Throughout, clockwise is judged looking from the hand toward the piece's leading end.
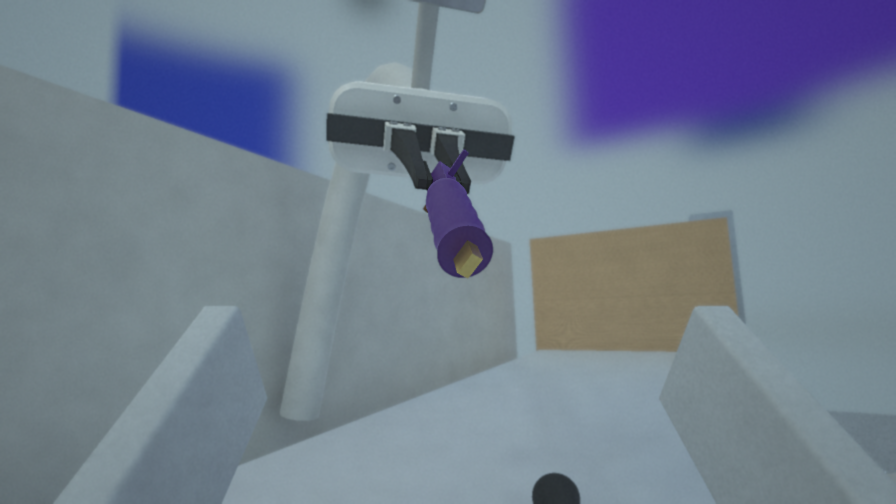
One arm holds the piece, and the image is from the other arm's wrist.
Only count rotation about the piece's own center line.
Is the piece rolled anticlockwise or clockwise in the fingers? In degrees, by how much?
27 degrees anticlockwise
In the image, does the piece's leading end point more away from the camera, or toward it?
Toward
